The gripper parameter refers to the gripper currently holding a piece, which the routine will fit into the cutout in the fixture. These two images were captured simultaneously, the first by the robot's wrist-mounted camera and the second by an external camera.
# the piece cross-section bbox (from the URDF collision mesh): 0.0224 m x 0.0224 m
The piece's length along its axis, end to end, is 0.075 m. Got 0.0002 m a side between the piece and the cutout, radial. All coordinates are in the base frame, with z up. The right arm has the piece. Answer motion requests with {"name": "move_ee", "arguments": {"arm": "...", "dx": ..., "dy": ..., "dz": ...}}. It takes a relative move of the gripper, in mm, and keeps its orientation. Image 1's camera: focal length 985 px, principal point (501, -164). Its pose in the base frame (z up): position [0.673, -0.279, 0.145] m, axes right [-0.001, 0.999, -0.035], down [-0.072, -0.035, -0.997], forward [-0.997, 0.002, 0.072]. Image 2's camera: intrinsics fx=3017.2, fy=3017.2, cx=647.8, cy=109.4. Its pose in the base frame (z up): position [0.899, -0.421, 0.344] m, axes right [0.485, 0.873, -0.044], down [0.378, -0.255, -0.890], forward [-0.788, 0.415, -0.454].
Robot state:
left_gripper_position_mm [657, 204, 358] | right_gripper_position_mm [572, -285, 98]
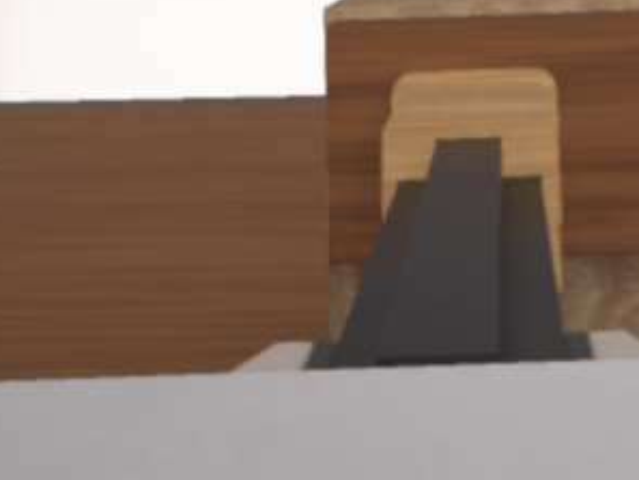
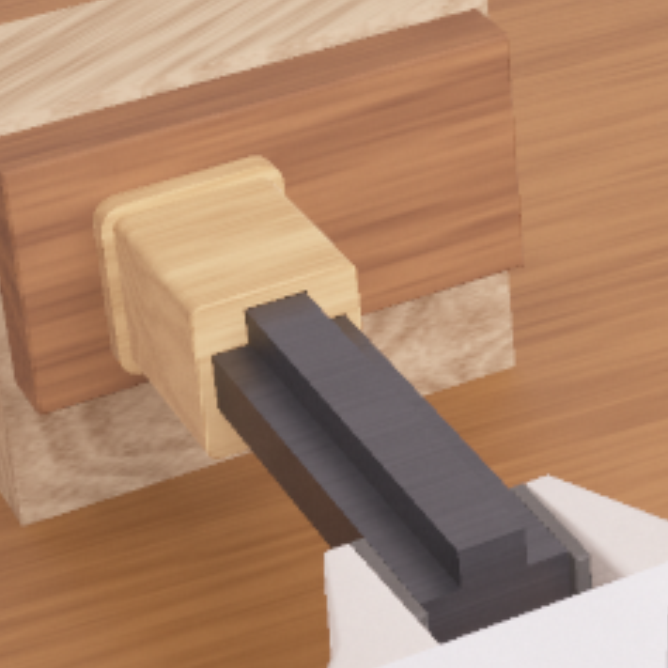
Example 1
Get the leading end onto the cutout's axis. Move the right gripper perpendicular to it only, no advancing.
{"name": "move_ee", "arguments": {"arm": "right", "dx": 0, "dy": 0, "dz": 0}}

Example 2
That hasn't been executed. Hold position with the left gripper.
{"name": "move_ee", "arguments": {"arm": "left", "dx": 0, "dy": 0, "dz": 0}}
